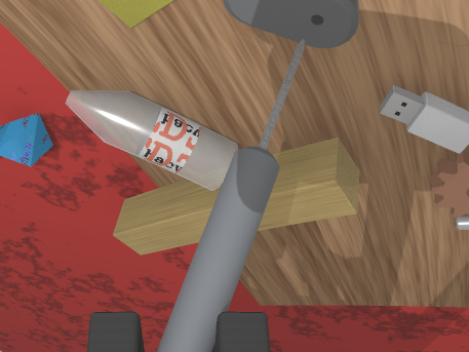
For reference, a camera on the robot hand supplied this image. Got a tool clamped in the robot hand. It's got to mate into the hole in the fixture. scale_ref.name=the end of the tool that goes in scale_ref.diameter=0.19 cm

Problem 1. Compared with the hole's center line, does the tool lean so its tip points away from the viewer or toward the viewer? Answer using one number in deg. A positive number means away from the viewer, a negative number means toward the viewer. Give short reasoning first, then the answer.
Tip at [303, 38]
50 mm back along its center line: [241, 203]
If it were straight, that would be at [283, 185]
The difference has a component of 32.5 px away from the viewer
At about 2.85 px/mm, that's 32.5 / 2.85 = 11.4 mm
Its rear end leans asin(11.4 / 50) = 13° that way, so its tip points toward the viewer
So: -13

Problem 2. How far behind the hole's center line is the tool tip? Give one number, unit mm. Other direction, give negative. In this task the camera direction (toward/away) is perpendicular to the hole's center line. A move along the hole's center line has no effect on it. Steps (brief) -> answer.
Tip at [303, 38], hole at [317, 19]
Gap along the axis ≈ 1.8 mm
Pushed straight in, it lands at [304, 34]
Its miss has a component of 16.7 px away from the viewer
Scale that way ≈ 3.07 px/mm
Offset = 16.7 / 3.07 = 5.4 mm
So: 5.4

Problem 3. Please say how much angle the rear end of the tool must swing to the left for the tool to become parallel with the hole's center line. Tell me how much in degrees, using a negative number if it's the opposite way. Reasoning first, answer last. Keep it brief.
Tip at [303, 38]
50 mm back along its center line: [241, 203]
If it were straight, that would be at [283, 185]
The difference has a component of 42.3 px to the left
At about 4.86 px/mm, that's 42.3 / 4.86 = 8.7 mm
Its rear end leans asin(8.7 / 50) = 10° that way, so its tip points to the right
So: -10
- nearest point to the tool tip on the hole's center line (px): [316, 23]
